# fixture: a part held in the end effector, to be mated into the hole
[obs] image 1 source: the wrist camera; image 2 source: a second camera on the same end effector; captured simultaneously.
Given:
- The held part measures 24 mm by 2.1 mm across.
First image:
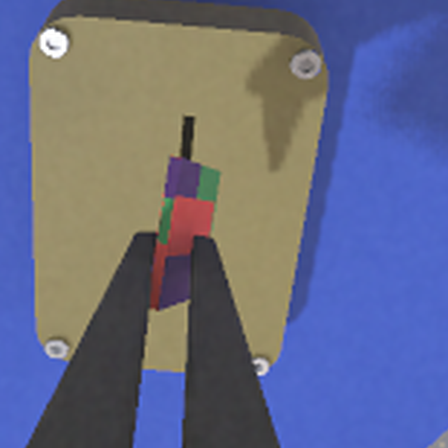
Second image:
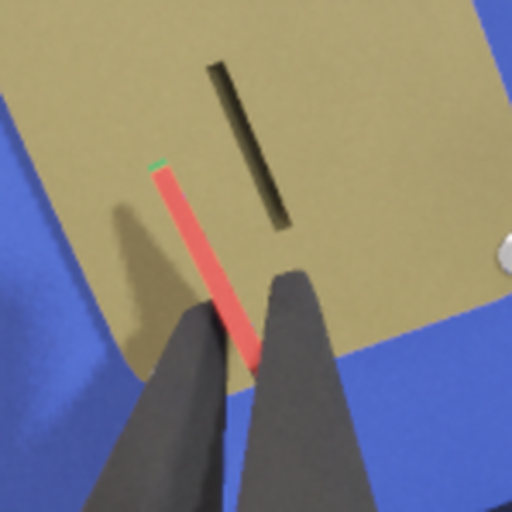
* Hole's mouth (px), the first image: x=185, y=166
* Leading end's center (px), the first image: x=206, y=232
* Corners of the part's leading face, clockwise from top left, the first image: x=210, y=170, x=221, y=171, x=201, y=295, x=191, y=293
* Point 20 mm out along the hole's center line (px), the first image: x=180, y=214
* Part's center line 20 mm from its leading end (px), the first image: x=181, y=233
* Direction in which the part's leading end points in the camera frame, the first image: [0.23, 0.03, 0.97]
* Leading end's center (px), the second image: x=192, y=230
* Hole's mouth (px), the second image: x=249, y=148
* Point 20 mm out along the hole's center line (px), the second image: x=236, y=189
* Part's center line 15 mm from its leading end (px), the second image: x=236, y=318
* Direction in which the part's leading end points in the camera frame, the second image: [-0.36, -0.63, 0.69]
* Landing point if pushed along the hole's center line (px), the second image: x=216, y=168
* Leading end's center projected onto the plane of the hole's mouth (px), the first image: x=208, y=164
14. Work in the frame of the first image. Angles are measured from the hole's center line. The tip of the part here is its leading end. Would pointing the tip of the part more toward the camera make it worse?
No
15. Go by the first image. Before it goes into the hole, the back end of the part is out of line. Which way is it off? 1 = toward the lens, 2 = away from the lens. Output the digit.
1
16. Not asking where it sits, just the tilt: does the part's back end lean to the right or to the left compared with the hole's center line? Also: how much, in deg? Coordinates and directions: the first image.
12.8 deg left
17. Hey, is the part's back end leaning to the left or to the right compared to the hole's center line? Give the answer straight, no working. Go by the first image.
Left
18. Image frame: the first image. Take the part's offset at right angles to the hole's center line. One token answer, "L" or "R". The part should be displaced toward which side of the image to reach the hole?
L
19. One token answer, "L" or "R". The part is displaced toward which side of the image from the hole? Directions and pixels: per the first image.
R
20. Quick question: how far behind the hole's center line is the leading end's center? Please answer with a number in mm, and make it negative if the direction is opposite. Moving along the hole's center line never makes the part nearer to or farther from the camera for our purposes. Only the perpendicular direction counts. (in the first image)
-0.9
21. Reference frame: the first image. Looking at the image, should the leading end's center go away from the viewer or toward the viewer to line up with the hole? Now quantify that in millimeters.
0.9 mm away
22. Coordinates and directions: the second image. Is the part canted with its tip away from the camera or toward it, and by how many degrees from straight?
Tip toward the camera, 15.1°
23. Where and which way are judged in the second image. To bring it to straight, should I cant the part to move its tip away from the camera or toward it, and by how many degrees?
Tip away from the camera, 15.1°
